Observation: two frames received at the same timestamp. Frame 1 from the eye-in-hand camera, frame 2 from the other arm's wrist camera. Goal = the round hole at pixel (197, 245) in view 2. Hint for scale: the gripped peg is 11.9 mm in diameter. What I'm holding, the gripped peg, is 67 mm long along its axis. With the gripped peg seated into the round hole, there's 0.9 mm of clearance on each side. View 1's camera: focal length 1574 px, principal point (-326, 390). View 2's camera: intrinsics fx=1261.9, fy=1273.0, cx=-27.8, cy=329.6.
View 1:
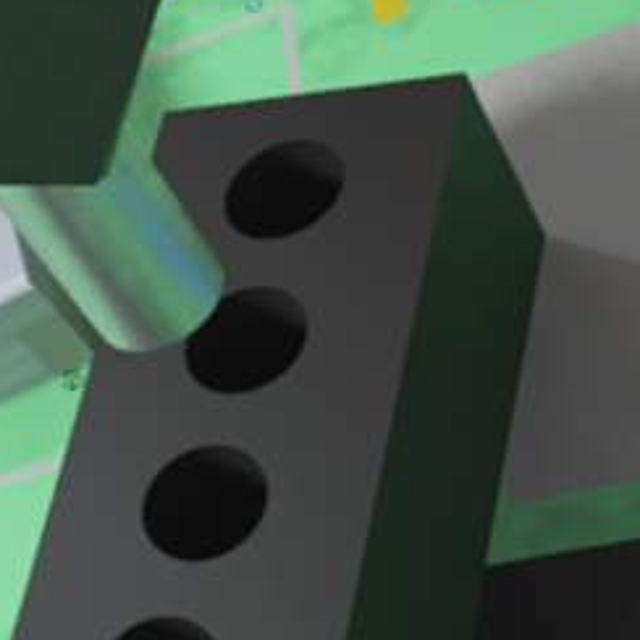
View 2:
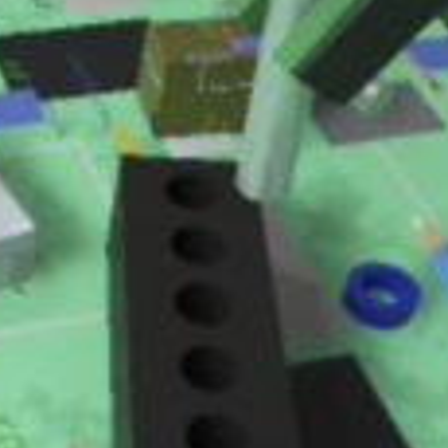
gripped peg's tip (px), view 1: (158, 295)
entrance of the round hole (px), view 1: (244, 339)
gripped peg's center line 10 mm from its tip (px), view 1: (107, 228)
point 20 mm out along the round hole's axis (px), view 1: (167, 239)
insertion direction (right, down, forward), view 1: [0.61, 0.49, 0.62]
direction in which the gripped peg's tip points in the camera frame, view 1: [0.61, 0.54, 0.58]
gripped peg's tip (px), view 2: (263, 184)
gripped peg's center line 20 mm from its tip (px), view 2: (280, 104)
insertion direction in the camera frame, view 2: [-0.03, 0.68, 0.73]
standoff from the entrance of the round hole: 0.0319 m
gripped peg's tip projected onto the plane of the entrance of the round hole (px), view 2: (236, 289)
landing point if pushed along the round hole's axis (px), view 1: (290, 459)
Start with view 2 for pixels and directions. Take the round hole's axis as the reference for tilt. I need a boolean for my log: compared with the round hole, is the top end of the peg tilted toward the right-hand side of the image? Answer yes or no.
no
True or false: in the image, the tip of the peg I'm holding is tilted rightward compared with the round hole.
True
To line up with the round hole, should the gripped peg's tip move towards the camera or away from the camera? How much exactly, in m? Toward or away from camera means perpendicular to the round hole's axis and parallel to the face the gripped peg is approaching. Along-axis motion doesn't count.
0.0120 m away
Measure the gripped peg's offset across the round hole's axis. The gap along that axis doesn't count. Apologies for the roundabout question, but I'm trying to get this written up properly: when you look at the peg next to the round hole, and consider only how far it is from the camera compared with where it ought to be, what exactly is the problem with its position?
It's too close to the camera
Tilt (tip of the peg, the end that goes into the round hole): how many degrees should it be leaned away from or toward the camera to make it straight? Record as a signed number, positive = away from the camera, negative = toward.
3.3°
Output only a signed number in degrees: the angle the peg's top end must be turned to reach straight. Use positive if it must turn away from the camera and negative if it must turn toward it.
-3.3
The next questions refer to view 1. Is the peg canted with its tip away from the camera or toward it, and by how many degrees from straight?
Tip toward the camera, 3.8°
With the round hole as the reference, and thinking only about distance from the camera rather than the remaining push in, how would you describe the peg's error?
Closer to the camera than the target
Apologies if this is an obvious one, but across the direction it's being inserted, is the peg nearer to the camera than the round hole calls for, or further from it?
nearer
